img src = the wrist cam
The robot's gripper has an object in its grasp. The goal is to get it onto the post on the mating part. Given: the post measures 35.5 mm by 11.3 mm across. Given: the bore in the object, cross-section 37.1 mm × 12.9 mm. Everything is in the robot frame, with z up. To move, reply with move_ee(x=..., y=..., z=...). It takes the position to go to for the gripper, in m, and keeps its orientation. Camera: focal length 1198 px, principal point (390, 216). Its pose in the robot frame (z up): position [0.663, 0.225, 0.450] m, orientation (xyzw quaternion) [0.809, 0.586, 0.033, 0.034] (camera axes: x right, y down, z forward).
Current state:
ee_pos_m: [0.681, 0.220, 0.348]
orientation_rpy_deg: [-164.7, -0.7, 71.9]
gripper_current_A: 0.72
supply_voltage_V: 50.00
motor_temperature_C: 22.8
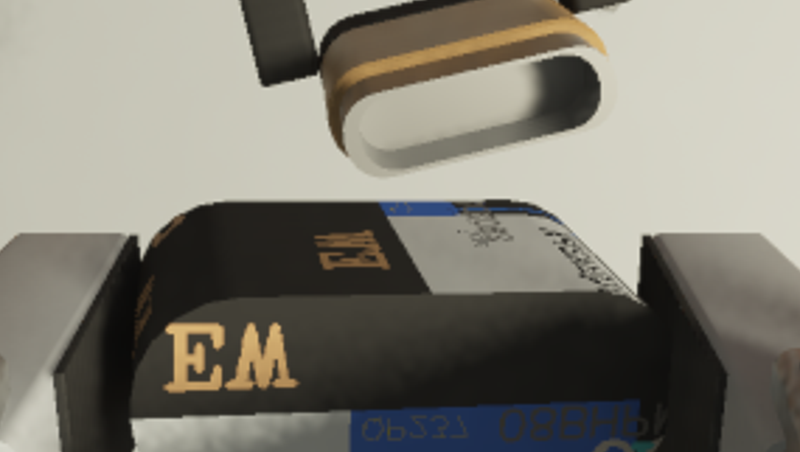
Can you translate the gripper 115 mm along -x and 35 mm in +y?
move_ee(x=0.566, y=0.255, z=0.348)

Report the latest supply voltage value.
50.00 V

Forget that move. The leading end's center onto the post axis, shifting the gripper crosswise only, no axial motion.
move_ee(x=0.682, y=0.238, z=0.348)
